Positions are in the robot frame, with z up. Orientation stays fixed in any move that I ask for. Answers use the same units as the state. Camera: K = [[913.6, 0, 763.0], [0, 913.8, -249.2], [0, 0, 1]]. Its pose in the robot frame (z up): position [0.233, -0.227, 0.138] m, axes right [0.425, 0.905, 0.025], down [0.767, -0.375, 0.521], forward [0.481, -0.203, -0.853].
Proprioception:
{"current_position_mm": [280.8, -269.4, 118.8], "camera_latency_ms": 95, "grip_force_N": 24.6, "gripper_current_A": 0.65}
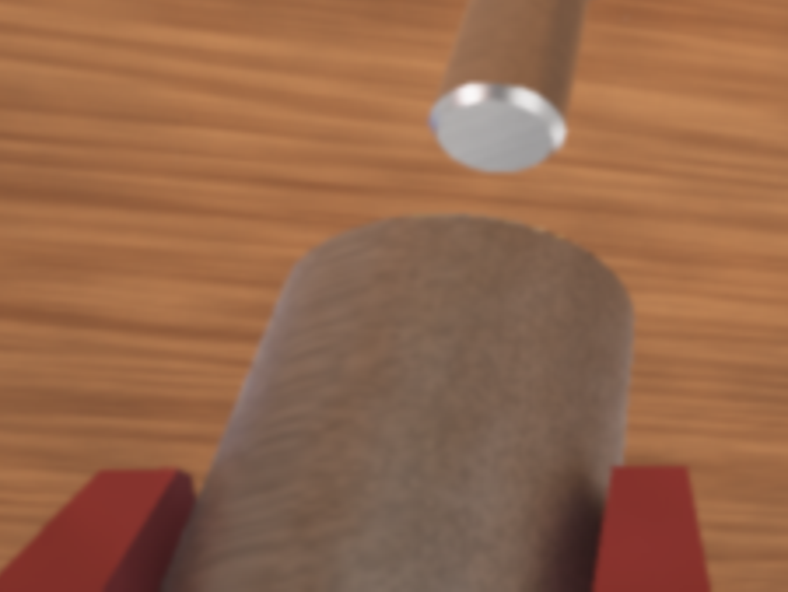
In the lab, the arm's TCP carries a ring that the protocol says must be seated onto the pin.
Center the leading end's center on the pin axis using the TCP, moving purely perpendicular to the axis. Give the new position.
[280.1, -269.8, 118.8]
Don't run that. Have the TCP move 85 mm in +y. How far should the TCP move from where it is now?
[0.0, 85.0, 0.0]
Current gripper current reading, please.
0.65 A
